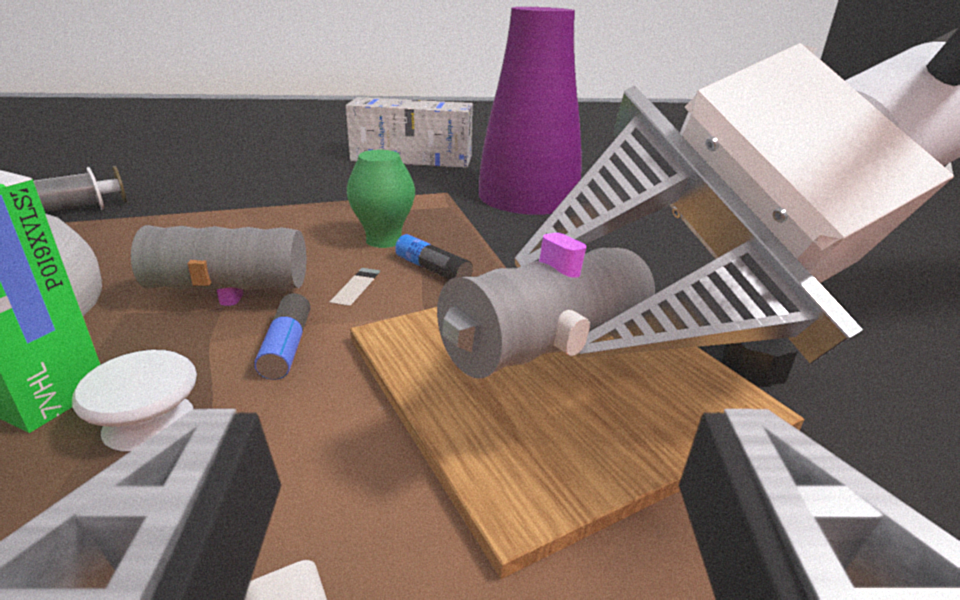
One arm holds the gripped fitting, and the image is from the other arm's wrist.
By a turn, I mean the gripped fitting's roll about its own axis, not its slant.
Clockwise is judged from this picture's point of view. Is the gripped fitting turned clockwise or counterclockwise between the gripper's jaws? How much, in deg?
counterclockwise, 28 deg
